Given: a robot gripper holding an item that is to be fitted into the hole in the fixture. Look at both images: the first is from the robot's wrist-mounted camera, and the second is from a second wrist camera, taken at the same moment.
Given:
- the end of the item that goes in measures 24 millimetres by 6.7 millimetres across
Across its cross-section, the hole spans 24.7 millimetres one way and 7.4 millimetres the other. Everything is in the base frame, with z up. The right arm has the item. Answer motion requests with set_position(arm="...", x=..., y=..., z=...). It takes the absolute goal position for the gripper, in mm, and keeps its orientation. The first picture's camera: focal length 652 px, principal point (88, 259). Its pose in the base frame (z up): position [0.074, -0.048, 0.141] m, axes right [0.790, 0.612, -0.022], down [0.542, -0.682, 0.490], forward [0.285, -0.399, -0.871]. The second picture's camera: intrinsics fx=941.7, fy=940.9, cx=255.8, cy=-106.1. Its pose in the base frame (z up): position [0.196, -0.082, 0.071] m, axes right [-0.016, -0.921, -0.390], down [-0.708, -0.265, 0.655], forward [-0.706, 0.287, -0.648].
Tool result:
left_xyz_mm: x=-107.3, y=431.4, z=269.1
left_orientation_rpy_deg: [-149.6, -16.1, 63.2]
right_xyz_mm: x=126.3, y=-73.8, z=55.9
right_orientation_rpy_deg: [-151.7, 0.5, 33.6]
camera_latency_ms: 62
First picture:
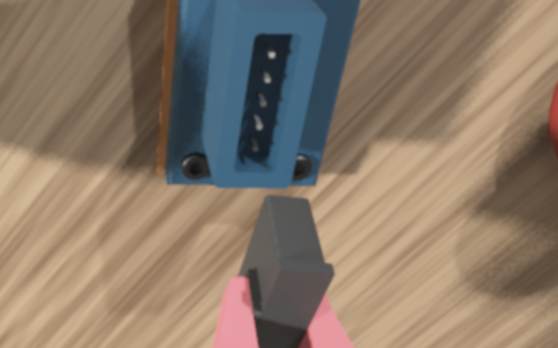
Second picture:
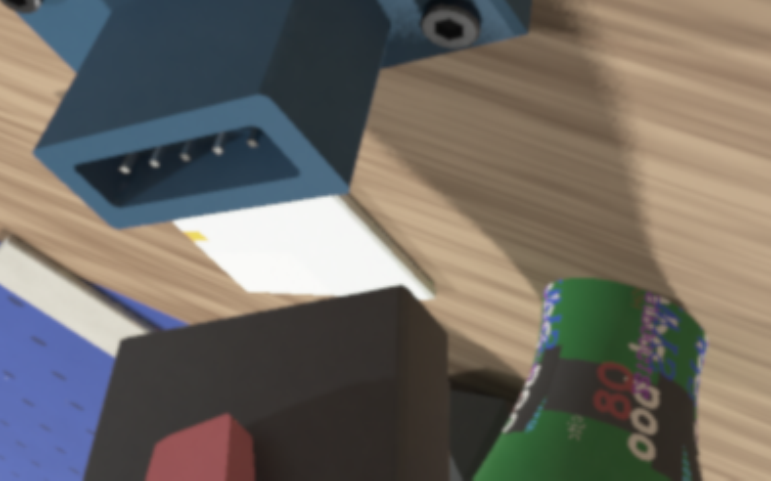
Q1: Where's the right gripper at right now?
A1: x=126.3, y=-73.8, z=55.9
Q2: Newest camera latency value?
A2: 62 ms
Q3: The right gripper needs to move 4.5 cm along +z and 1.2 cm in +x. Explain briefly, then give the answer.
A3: Now at x=126.3, y=-73.8, z=55.9
Move by x=12.0, y=0.0, z=45.0
x: 126.3 + 12.0 = 138.3
y: -73.8 + 0.0 = -73.8
z: 55.9 + 45.0 = 100.9
=> set_position(arm="right", x=138.3, y=-73.8, z=100.9)
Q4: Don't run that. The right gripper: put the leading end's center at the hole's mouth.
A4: set_position(arm="right", x=114.6, y=-58.2, z=41.5)
